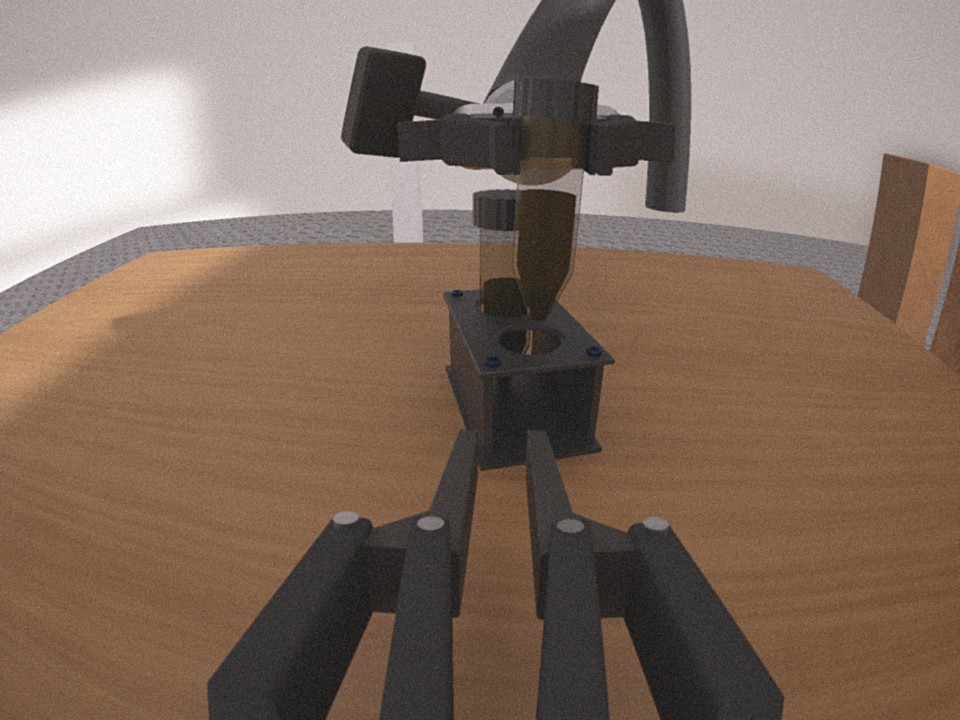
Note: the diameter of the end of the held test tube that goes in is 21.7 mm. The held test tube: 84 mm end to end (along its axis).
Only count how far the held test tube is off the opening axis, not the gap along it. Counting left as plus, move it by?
2.6 mm

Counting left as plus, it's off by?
-2.6 mm

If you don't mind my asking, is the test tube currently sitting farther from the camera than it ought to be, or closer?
farther

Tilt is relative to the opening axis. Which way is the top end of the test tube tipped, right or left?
It's tipped right.

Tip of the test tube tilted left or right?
Left
